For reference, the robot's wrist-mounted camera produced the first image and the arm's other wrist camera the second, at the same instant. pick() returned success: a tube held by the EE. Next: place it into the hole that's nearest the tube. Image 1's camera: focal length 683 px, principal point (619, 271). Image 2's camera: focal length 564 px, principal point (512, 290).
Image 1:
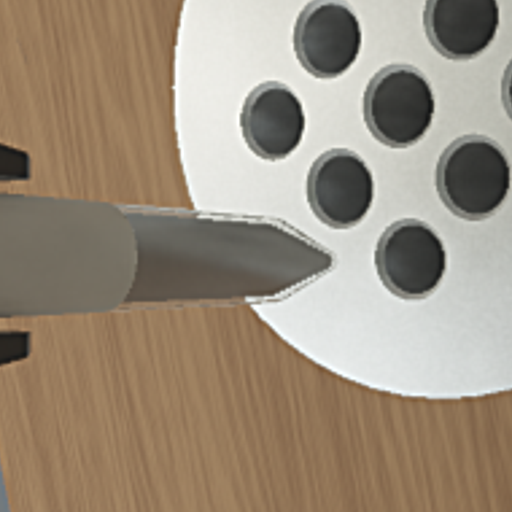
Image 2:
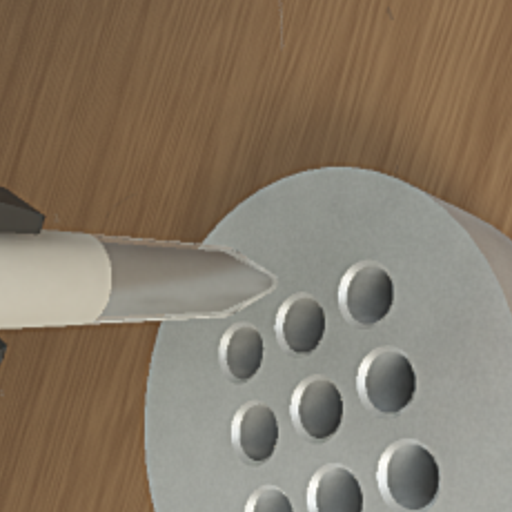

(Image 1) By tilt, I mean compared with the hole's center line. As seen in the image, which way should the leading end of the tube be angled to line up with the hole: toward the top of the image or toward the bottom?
top

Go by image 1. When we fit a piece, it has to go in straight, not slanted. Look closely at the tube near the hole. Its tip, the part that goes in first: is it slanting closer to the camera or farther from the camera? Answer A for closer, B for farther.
A

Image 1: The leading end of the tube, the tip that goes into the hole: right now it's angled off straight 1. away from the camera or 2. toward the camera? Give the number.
2

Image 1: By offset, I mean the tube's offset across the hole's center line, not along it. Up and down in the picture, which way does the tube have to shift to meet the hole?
Down

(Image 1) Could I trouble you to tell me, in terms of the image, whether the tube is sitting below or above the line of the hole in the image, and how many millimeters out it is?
Above, 1.0 mm

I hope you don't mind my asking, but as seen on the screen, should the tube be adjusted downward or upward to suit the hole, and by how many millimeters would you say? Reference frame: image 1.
Downward, 1.0 mm

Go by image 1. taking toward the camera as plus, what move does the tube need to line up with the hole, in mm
-1.6 mm
